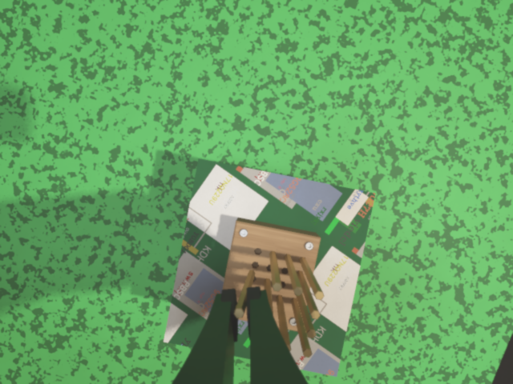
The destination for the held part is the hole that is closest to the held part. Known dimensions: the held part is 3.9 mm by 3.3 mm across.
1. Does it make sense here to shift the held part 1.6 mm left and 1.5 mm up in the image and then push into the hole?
Not yet. That move goes the wrong way. Swing the held part's tail end 2° right and 3° down in the image, pivoting on its tip. Roll it 16° clockwise, as seen from its tail end. Move the held part 1.6 mm right and 1.5 mm up in the image. Then push it straight in.

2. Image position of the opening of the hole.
(255, 265)

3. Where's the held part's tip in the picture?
(251, 273)

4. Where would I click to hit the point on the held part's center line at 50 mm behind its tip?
(242, 300)

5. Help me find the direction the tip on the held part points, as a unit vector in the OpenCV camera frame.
[0.05, 0.01, 1.00]

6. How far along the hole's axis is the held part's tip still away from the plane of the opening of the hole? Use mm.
Hard to tell from nearly end-on: probably 0 to 19 mm. A side view would settle it.

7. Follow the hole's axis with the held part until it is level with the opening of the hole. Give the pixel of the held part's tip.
(252, 267)
